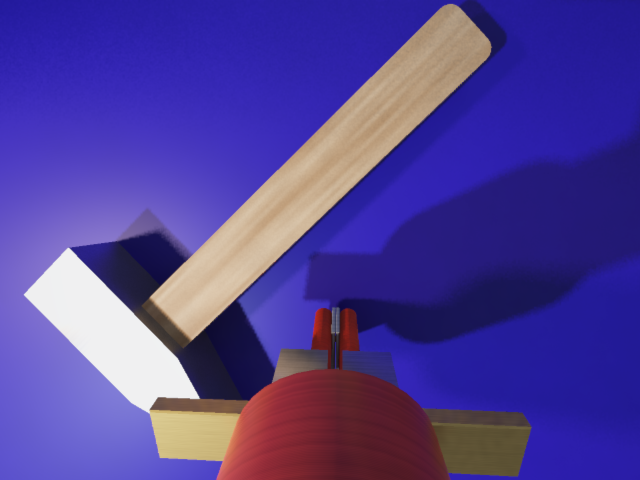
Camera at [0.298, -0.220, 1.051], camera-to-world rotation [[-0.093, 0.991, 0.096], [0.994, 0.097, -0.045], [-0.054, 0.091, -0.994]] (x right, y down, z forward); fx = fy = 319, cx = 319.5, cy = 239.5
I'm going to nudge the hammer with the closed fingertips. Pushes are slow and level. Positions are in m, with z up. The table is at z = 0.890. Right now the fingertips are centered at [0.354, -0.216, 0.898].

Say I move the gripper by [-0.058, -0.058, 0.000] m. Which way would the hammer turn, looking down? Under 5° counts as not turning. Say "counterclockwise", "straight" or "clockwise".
counterclockwise

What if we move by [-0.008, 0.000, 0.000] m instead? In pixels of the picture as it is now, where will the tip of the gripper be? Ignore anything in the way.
[337, 310]

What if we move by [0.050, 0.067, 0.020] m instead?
[478, 470]

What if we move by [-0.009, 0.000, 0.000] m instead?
[337, 309]

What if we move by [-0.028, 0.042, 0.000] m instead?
[428, 279]
